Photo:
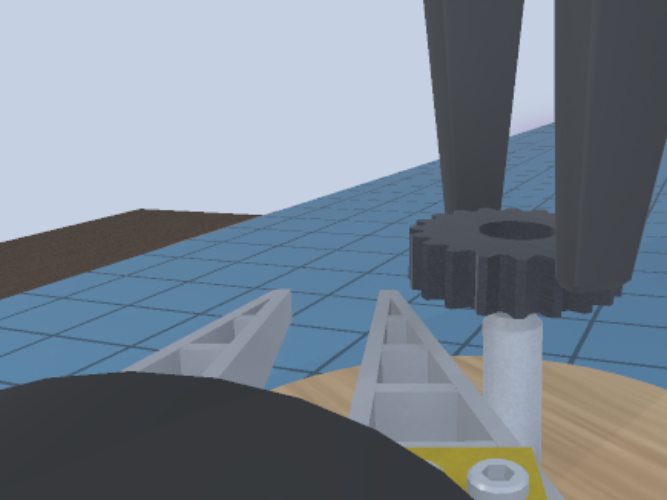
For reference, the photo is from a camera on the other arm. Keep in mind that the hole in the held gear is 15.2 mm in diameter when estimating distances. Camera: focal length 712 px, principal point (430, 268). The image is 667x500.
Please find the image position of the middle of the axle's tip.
(512, 312)

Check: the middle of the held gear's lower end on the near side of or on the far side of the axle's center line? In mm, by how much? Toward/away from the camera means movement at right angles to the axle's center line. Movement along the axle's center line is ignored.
1.1 mm to the near side

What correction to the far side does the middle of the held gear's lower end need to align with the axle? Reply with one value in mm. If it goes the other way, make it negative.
1.1

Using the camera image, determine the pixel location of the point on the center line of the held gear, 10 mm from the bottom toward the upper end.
(516, 231)

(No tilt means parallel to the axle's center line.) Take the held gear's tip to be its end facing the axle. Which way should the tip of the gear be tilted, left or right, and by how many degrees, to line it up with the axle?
Right, 2 degrees

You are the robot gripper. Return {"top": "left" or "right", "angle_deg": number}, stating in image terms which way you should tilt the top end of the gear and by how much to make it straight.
{"top": "left", "angle_deg": 2}

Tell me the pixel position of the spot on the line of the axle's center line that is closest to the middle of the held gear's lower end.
(512, 279)

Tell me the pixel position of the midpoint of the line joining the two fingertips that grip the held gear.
(523, 251)

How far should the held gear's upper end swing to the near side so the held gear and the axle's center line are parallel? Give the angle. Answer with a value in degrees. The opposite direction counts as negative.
-1

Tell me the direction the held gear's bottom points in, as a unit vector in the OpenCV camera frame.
[-0.01, 0.96, 0.29]

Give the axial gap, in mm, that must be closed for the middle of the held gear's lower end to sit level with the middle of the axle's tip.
6.7 mm

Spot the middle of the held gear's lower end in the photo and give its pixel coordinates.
(514, 281)

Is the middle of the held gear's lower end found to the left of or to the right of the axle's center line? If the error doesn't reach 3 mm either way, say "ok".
ok

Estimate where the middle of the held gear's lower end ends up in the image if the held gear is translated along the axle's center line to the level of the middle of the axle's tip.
(514, 313)
